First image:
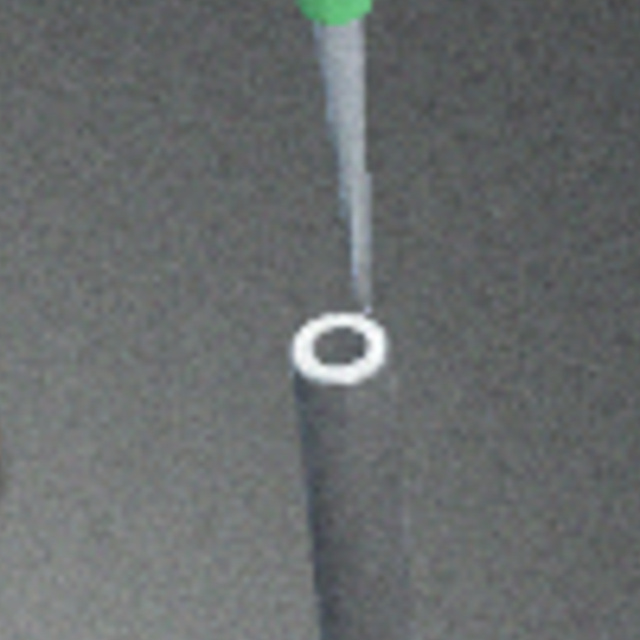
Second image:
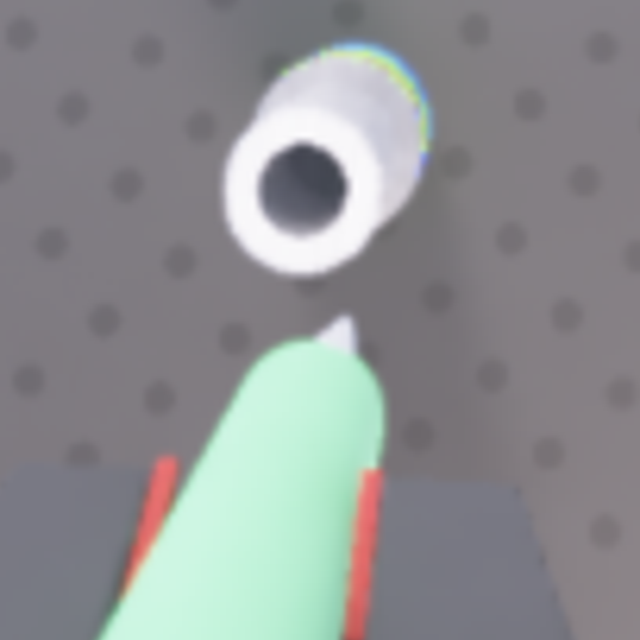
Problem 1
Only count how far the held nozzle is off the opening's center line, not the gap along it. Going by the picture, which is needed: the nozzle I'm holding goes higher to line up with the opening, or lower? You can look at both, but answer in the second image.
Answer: higher

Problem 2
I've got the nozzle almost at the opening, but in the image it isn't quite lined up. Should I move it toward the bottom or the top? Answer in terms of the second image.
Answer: top

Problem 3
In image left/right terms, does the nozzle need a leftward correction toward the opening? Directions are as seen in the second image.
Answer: Yes

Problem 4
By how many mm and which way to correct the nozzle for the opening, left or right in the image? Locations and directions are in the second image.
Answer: 3.3 mm left

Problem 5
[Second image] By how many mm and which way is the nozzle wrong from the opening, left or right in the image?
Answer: 3.3 mm right
